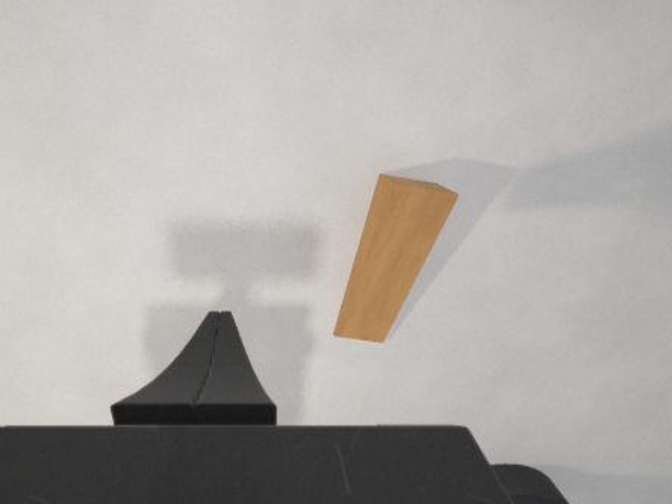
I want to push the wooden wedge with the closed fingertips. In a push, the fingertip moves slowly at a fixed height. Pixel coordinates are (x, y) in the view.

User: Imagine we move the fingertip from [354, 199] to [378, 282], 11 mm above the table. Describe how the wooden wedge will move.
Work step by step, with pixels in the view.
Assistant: In the view, it goes mostly down.
The center of mass is at [391, 249]. Projected to the push's height, it's at [394, 252].
The push's line passes left of the center of mass.
Pushing down, left of the center of mass, turns it counterclockwise.
Answer: It slides, and turns counterclockwise by about 10° (seen from above).
